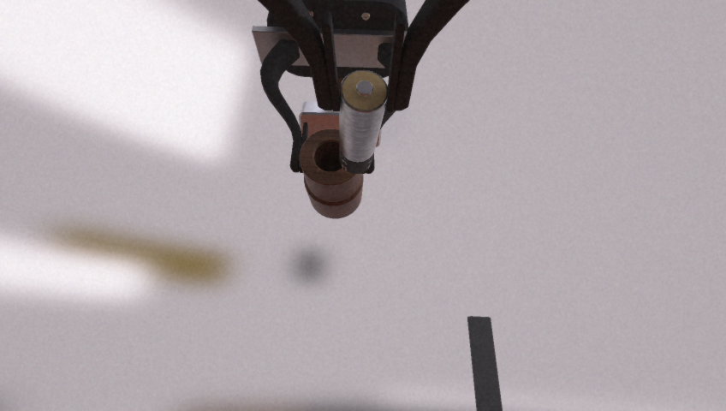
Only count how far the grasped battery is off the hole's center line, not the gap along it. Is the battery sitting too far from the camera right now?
No
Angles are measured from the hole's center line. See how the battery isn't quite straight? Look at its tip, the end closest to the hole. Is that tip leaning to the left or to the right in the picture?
Left
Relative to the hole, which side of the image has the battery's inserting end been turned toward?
Left
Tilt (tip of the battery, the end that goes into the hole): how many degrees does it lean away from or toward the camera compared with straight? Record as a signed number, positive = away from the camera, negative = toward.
3.3°
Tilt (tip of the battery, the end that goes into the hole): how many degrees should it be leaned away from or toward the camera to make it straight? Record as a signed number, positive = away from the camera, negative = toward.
-3.3°
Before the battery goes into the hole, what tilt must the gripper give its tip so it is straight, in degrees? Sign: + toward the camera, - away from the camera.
+3.3°
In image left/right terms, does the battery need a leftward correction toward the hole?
Yes
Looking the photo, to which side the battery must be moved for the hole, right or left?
Left
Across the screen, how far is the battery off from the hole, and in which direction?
11.2 mm to the right
